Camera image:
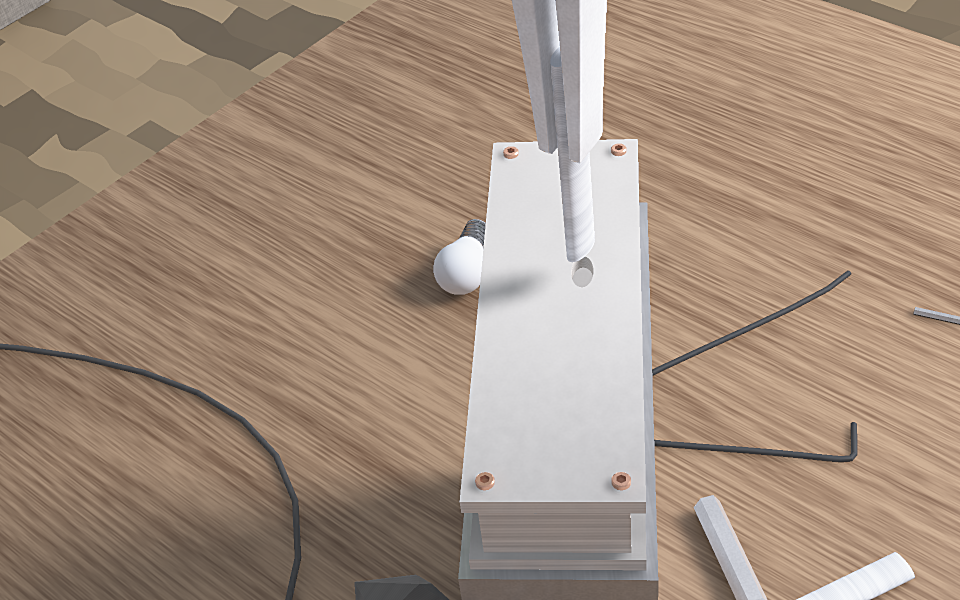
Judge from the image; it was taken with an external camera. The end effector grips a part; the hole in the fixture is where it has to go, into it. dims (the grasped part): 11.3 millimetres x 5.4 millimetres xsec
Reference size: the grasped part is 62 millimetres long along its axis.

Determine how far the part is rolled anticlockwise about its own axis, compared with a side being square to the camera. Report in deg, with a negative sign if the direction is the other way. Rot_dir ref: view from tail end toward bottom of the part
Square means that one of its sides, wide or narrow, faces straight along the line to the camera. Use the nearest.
-32
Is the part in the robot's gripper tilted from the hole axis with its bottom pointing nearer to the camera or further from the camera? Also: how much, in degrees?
Further, 2°
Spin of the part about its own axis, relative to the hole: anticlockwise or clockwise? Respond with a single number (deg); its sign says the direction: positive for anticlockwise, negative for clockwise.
-29
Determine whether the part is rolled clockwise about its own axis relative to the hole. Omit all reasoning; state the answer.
Yes
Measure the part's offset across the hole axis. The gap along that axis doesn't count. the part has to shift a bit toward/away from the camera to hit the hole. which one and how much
away, 1.3 mm
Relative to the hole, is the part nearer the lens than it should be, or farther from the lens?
Nearer
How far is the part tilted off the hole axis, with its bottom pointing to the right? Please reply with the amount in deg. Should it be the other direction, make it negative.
1
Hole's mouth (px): x=582, y=271
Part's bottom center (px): x=580, y=247
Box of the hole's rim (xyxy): [571, 256, 593, 287]
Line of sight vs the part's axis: 45°
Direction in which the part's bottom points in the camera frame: [0.10, 0.68, 0.73]
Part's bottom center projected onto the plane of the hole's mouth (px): x=582, y=275
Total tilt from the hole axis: 2°
